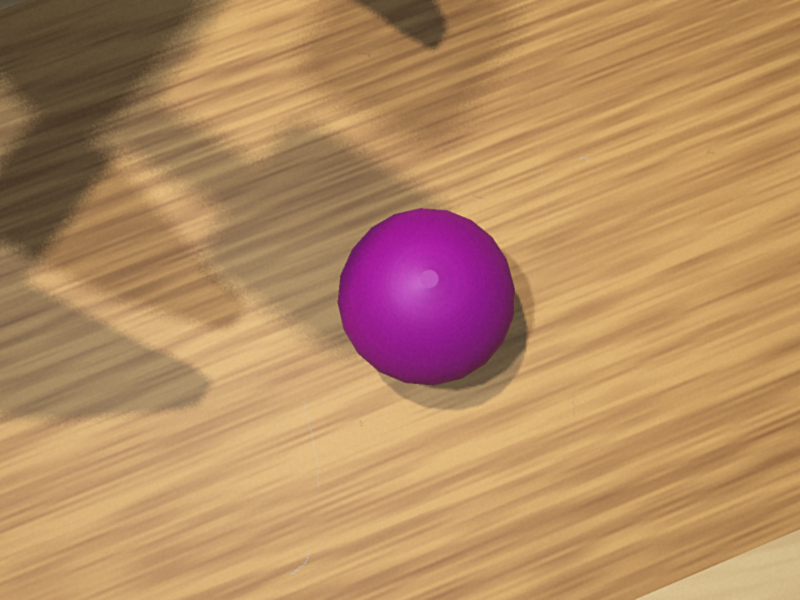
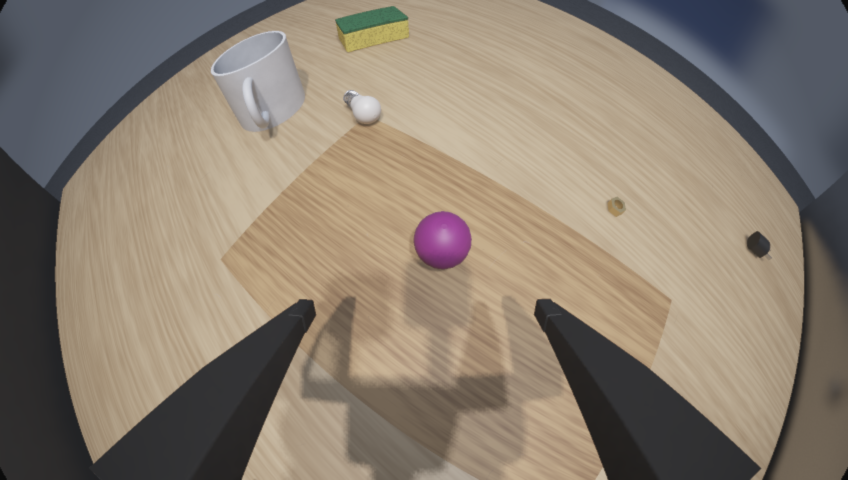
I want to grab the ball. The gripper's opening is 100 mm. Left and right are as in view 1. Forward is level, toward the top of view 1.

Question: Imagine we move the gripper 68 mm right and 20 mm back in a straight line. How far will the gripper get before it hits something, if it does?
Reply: All the way
